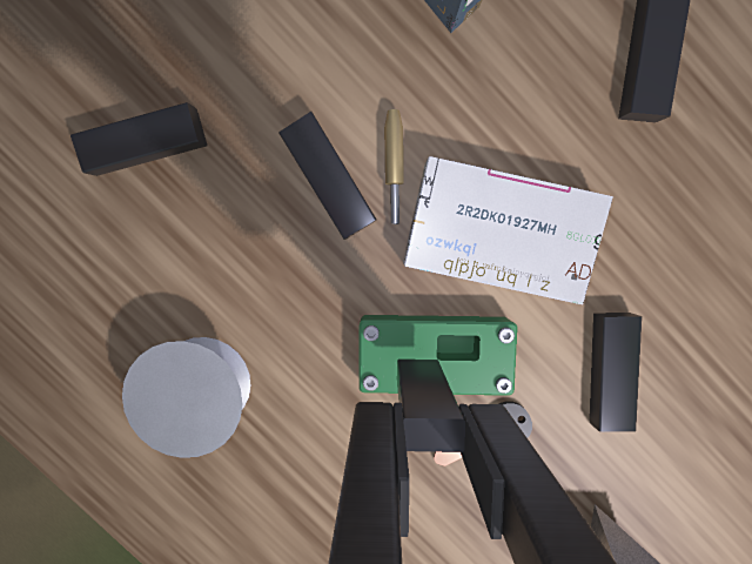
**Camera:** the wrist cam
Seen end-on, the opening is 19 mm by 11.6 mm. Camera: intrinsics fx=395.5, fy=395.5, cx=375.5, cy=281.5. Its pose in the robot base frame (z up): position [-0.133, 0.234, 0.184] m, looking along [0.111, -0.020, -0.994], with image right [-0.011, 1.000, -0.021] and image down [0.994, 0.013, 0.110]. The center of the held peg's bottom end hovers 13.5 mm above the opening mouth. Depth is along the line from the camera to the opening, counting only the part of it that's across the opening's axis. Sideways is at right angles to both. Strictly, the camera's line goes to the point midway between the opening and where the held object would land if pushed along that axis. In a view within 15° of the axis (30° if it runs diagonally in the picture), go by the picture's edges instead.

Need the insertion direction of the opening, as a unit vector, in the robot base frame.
[0.00, 0.00, -1.00]
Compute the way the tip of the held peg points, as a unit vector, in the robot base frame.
[0.00, 0.00, -1.00]
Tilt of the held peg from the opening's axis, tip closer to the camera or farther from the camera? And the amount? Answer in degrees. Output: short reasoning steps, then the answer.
If it were straight, the held peg would be seen about 20° from end-on
It's seen about 20° from end-on
Its tail end leans 20 - 20 = 0°
So: 0°
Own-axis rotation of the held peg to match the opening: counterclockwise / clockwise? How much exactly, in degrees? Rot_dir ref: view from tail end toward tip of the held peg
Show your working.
Across its tip, its midline runs from x=396, y=370 to x=438, y=371
Matched to the opening, that would run from x=396, y=370 to x=438, y=371
So it's rolled about 0°
So: 0°
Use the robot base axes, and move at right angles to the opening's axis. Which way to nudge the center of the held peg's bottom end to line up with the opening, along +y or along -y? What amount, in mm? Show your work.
Move right ≈ 19.7 mm, along [-0.42, 0.91, 0.00]
Move farther from the camera ≈ 2.5 mm, along [0.91, 0.42, 0.00]
y: 19.7 × 0.91 + 2.5 × 0.42 = 19.0 mm
So: +y, 19.0 mm
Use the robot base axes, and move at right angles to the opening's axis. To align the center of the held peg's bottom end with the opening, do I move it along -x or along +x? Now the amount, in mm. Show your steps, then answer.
Move right ≈ 19.7 mm, along [-0.42, 0.91, 0.00]
Move farther from the camera ≈ 2.5 mm, along [0.91, 0.42, 0.00]
x: 19.7 × -0.42 + 2.5 × 0.91 = -6.0 mm
So: -x, 6.0 mm
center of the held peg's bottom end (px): x=417, y=370
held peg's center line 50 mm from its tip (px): x=432, y=429
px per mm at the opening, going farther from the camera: 2.2
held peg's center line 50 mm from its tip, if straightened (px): x=432, y=429
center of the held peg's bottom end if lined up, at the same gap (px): x=464, y=357
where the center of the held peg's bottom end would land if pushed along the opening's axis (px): x=415, y=360
